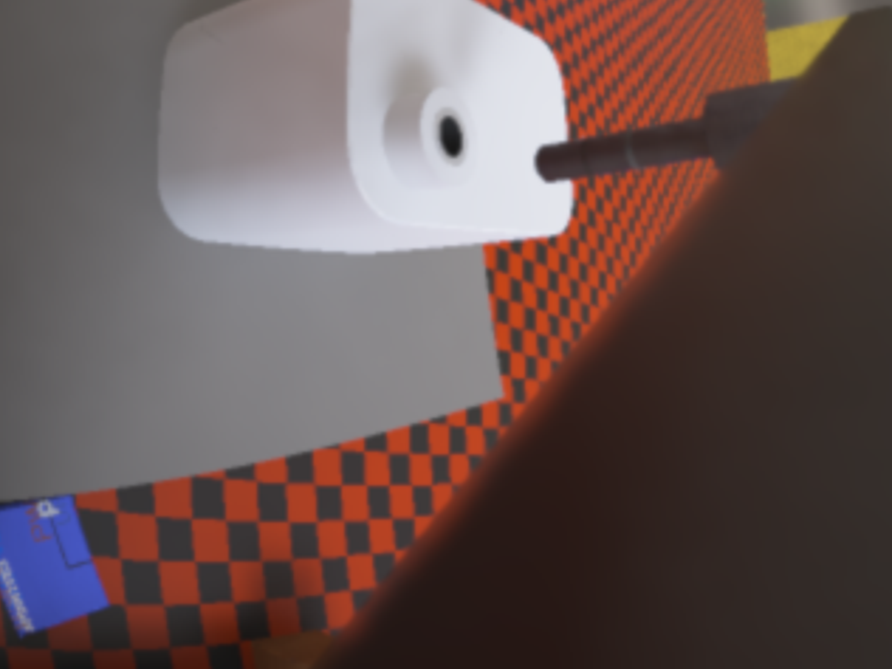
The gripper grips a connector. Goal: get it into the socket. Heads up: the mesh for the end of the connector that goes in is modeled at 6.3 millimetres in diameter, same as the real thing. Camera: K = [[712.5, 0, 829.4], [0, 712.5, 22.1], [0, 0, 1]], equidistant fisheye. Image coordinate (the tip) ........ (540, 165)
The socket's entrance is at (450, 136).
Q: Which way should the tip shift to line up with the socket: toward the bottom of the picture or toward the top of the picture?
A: Up
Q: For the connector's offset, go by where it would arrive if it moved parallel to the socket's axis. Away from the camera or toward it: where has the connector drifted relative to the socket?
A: Away from it
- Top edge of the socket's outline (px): (447, 115)
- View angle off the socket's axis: 55 degrees
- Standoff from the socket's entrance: 12.9 mm
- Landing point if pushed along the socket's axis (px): (475, 175)
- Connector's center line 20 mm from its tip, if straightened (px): (654, 146)
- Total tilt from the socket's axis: 0 degrees
